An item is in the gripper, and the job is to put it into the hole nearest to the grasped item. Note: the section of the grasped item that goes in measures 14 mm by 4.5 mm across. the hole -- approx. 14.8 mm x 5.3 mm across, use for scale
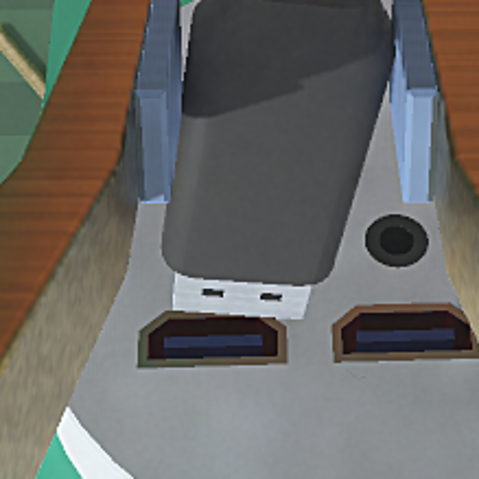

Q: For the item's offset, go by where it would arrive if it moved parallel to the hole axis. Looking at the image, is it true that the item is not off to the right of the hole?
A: No

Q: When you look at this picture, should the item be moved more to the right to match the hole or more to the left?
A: left

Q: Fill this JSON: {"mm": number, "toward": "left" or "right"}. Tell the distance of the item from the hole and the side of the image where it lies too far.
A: {"mm": 3.0, "toward": "right"}

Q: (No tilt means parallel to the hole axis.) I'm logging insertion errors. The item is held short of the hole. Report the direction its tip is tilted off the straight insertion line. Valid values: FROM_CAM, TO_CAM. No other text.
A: FROM_CAM

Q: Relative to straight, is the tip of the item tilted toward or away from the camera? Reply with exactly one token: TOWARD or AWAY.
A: AWAY

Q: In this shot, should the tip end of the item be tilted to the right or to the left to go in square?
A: It should be tilted to the right.

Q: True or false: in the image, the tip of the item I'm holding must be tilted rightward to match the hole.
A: True

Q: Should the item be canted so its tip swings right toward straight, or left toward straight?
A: Right

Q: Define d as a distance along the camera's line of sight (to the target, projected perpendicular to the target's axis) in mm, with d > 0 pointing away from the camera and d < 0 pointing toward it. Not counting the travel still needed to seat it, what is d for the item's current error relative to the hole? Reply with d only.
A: -1.7
